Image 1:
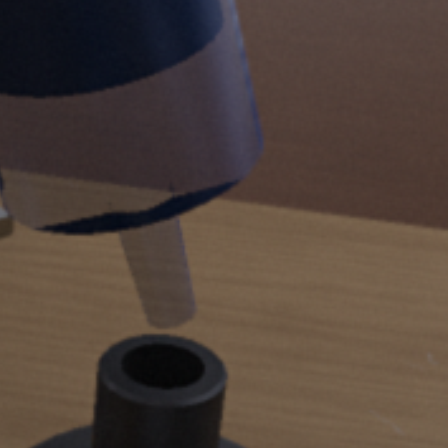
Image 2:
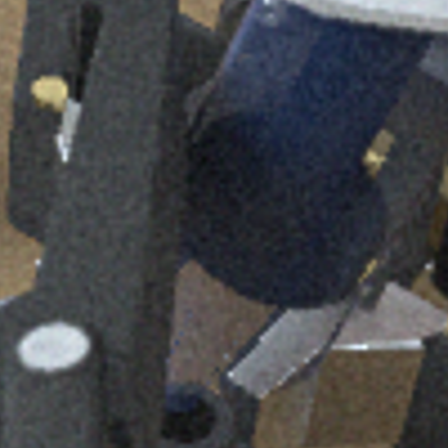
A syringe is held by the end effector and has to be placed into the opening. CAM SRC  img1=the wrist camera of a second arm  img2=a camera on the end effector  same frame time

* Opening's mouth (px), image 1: (163, 365)
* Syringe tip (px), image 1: (171, 314)
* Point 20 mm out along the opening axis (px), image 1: (184, 165)
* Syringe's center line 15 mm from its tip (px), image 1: (134, 170)
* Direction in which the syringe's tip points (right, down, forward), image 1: [0.18, 0.89, 0.43]
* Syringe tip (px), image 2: (174, 395)
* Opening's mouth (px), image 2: (183, 417)
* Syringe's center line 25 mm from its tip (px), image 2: (260, 242)
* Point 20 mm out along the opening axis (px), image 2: (194, 277)
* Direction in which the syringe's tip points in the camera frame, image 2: [-0.40, 0.70, 0.59]
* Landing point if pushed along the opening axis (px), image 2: (172, 425)
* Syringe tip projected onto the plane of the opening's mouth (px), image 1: (167, 356)
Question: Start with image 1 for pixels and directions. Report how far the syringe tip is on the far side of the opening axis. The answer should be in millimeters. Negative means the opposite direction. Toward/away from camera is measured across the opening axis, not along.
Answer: 1.7
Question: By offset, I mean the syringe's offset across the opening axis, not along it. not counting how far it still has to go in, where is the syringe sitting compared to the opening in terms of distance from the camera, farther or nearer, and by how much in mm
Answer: farther, 1.7 mm
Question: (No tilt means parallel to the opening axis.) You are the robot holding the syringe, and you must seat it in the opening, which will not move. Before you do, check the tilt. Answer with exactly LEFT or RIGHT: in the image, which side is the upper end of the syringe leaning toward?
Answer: LEFT
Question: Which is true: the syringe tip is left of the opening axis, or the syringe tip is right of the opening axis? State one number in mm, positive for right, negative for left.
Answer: 0.3
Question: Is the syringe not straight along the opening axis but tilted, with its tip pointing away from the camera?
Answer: Yes
